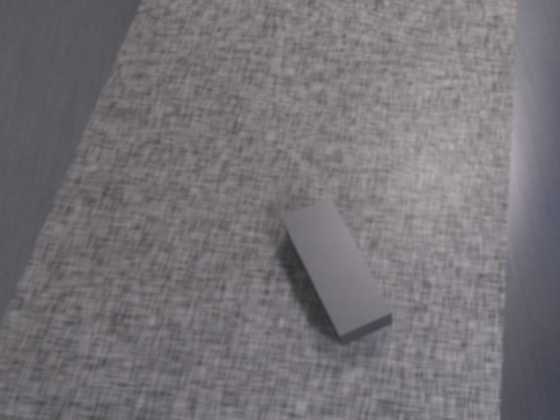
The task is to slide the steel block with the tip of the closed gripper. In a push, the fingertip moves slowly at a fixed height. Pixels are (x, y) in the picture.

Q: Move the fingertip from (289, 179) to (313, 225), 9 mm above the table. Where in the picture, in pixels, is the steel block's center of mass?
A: (336, 270)

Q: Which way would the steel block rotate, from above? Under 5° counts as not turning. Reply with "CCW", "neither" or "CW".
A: neither
